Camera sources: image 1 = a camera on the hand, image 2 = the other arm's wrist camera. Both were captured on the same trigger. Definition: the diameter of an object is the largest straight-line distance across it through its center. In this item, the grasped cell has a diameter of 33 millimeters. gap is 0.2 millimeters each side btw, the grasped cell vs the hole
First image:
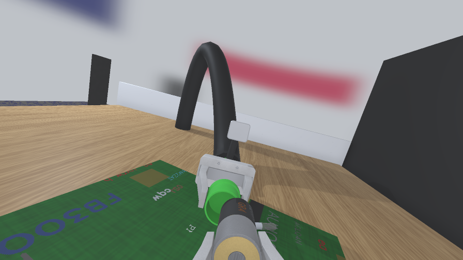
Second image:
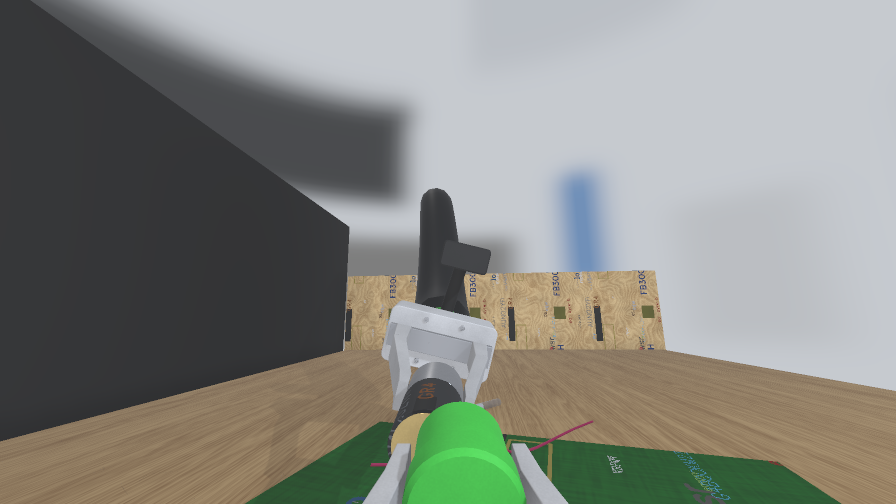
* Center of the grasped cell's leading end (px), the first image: (236, 213)
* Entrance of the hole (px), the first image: (222, 208)
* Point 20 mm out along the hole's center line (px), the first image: (221, 218)
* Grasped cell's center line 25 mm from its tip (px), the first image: (236, 228)
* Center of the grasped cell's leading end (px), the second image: (425, 447)
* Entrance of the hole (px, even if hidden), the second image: (460, 444)
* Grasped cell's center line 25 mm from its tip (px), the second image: (430, 418)
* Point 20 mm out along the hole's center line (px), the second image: (458, 420)
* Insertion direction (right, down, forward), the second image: [0.00, 0.00, -1.00]
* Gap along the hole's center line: 0.08 cm
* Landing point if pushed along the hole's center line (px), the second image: (425, 448)
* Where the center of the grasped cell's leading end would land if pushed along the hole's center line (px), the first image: (236, 213)

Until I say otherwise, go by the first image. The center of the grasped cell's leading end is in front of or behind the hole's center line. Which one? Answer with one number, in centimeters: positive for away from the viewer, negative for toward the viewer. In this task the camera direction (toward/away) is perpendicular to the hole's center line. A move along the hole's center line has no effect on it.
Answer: 0.53

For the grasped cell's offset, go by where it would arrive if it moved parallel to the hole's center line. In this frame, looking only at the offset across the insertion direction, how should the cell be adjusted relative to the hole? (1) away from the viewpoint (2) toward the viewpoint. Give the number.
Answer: 2

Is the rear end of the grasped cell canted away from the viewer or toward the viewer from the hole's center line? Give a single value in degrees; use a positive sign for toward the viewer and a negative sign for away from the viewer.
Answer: 0.4

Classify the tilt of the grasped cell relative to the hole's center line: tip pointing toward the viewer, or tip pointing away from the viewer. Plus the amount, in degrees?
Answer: 0.4° away

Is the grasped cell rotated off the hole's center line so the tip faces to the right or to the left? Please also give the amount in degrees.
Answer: 2.4° right

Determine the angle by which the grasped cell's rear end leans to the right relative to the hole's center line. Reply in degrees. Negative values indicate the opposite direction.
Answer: -2.4

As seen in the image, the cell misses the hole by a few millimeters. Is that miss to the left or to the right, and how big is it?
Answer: To the right, 14.1 mm

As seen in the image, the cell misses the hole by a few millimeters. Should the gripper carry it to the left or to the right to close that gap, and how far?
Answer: To the left, 14.1 mm
